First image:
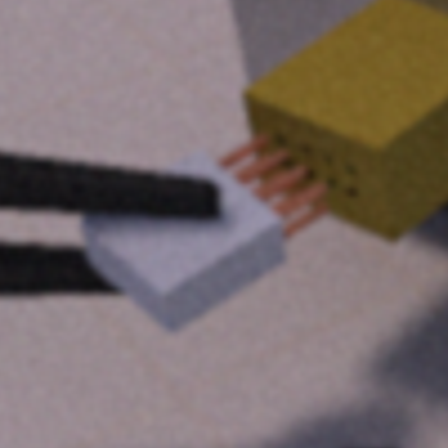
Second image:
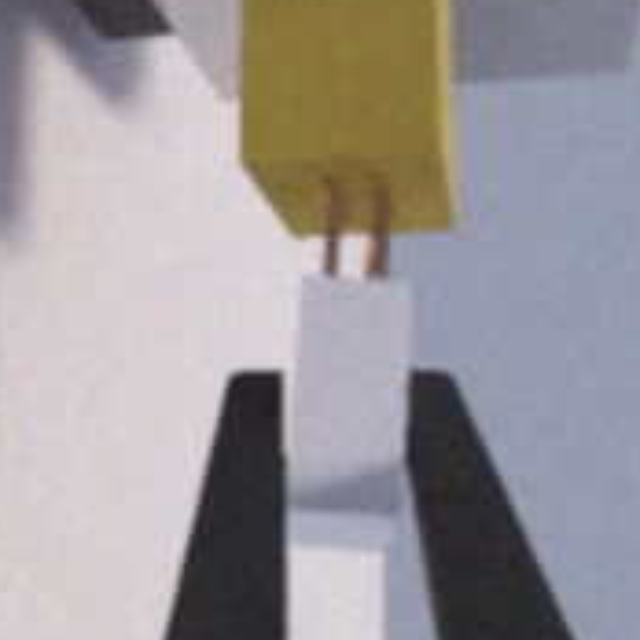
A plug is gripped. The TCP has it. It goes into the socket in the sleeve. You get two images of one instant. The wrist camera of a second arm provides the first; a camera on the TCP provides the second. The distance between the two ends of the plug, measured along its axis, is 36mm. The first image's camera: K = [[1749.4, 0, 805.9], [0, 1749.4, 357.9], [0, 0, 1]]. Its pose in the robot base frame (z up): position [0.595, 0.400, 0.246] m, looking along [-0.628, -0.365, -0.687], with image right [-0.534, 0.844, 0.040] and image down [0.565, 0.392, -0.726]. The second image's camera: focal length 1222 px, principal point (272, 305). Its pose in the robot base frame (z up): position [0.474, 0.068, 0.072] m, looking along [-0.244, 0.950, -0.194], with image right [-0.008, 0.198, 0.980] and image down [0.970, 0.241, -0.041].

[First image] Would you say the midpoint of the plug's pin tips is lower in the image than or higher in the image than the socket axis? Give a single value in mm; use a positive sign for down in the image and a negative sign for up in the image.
-1.6

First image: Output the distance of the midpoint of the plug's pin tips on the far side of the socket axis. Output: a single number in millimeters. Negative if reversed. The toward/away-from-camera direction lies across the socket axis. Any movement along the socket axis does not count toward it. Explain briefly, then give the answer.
The first image: tip at (296, 172), socket at (317, 168)
The second image: tip at (355, 219), socket at (358, 200)
Let g be the gap along the axis, d the offset away from the first image's camera, and s the offset downward in the first image
s ≈ -1.6 mm
In the first image it looks 3.3 mm out along the axis: 0.84 g + 0.54 d = 3.3
In the second image it looks 2.1 mm out along the axis: 0.96 g - 0.18 d + 0.23 s = 2.1
Solving: g = 2.9 mm, d = 1.6 mm
Answer: +1.6

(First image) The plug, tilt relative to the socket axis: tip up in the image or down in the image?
Down

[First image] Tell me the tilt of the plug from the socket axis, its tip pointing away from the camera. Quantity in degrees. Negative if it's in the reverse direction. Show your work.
If it were straight, the plug would be seen about 58° from end-on
It's seen about 67° from end-on
Its tail end leans 67 - 58 = 9° away from the camera, so its tip points towards the camera
Answer: -9

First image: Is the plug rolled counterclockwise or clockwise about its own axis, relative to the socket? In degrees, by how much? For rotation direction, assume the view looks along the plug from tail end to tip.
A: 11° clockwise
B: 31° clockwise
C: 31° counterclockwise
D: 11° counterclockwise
A

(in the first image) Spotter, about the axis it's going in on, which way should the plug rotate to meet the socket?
Counterclockwise

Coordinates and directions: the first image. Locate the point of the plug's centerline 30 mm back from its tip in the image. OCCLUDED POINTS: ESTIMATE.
(153, 260)

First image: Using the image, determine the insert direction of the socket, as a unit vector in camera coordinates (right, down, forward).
[0.50, -0.58, 0.64]

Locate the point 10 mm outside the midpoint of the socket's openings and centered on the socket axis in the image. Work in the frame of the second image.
(359, 284)

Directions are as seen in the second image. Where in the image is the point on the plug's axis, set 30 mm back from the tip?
(339, 478)

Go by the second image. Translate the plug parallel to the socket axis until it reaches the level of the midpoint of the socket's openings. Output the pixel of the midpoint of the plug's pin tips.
(355, 194)

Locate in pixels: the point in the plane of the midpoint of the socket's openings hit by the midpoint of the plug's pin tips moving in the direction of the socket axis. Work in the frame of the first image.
(308, 164)

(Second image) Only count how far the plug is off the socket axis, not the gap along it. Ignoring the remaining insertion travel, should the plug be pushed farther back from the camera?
Yes.
